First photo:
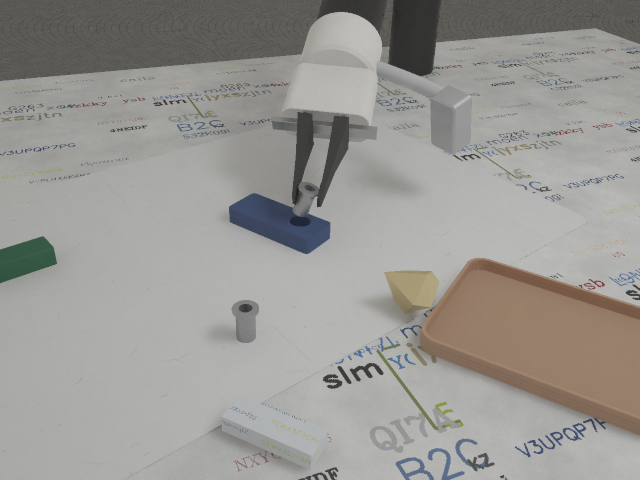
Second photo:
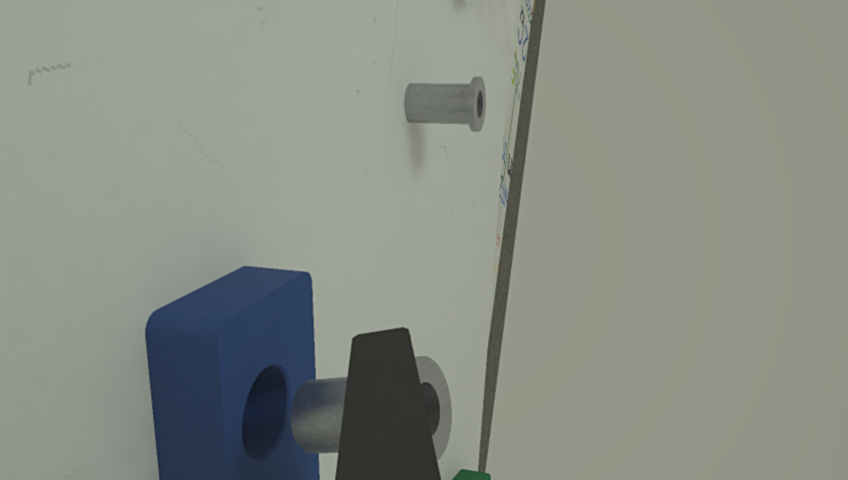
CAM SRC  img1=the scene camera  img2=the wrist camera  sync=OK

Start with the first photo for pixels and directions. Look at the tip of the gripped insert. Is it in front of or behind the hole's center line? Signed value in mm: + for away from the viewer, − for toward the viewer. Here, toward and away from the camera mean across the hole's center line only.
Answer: -0.9

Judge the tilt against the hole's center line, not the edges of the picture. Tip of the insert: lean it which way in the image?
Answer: Right

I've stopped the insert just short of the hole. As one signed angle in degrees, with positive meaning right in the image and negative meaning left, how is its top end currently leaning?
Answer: 17.6°

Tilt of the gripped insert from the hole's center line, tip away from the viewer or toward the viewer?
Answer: Away

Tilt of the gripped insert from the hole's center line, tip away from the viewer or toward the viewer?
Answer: Away
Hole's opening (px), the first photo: (300, 221)
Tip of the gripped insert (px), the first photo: (300, 212)
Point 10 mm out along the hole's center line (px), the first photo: (300, 210)
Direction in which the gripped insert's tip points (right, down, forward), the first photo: [-0.34, 0.77, 0.53]
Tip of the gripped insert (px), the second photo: (313, 416)
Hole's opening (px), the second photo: (267, 412)
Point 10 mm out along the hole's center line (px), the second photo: (317, 420)
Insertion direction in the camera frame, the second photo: [-0.95, -0.07, 0.29]
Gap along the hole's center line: 8.7 mm
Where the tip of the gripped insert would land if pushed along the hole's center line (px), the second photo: (270, 409)
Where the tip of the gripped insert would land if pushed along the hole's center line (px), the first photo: (299, 221)

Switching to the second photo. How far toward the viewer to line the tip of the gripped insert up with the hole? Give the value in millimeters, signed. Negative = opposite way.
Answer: 0.7
